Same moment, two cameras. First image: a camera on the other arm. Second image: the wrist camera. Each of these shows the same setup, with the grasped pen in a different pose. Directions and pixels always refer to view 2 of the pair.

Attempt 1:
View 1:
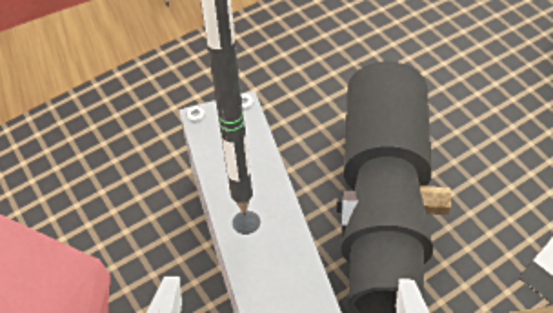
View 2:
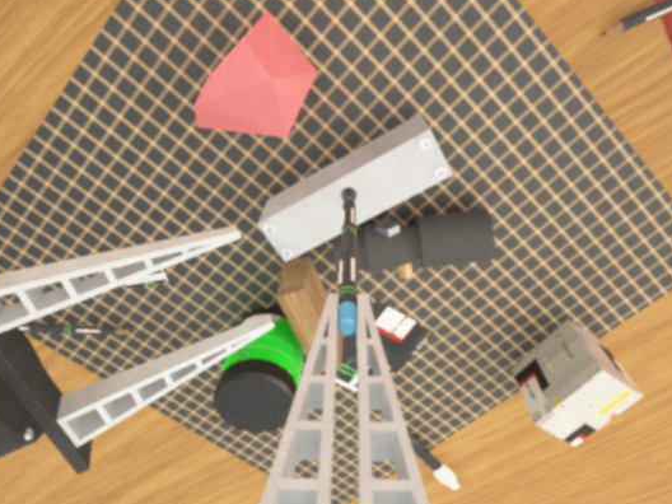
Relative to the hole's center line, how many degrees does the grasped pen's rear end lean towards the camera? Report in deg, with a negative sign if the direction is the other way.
0

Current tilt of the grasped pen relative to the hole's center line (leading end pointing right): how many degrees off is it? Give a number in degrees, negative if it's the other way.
0

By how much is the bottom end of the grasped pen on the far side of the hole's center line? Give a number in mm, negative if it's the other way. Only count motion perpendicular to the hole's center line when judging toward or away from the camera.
0

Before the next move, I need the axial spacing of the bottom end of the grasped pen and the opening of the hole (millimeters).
4 mm

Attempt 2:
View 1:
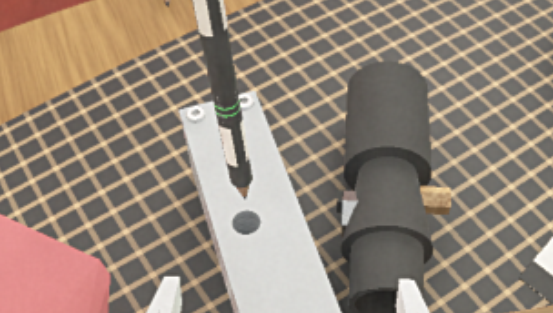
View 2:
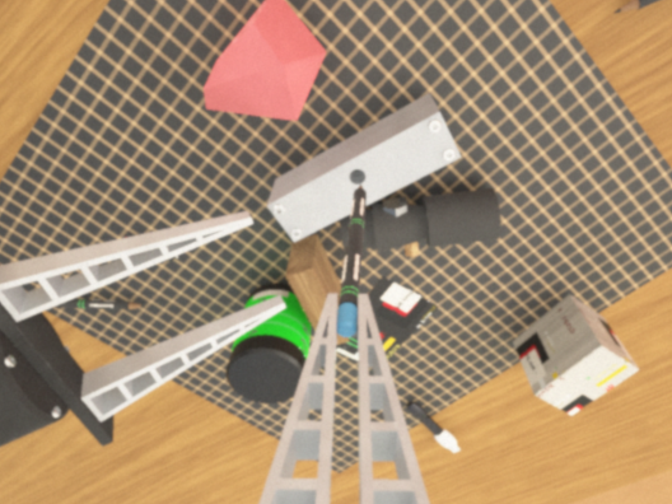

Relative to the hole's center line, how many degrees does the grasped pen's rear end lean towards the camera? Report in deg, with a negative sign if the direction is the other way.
1

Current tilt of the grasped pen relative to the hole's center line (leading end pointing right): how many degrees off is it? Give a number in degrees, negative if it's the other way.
3

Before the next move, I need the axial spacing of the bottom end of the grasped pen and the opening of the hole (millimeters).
11 mm

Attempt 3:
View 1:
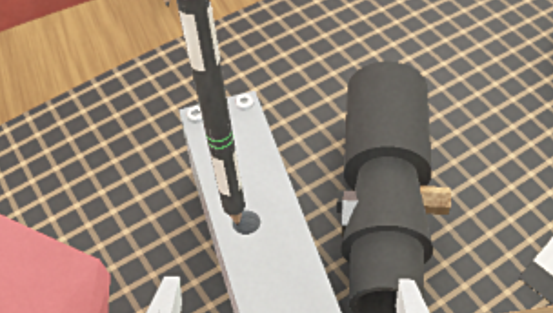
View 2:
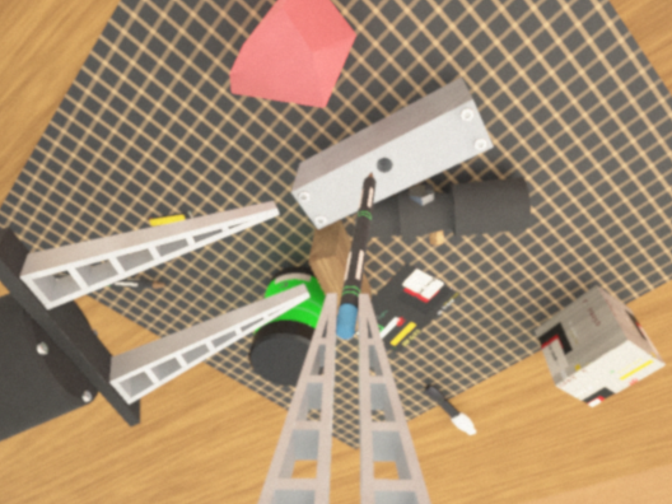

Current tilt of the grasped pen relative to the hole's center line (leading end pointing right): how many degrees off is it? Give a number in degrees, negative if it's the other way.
4

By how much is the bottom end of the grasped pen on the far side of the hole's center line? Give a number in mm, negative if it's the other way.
0

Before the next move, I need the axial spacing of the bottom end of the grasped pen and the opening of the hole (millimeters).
9 mm
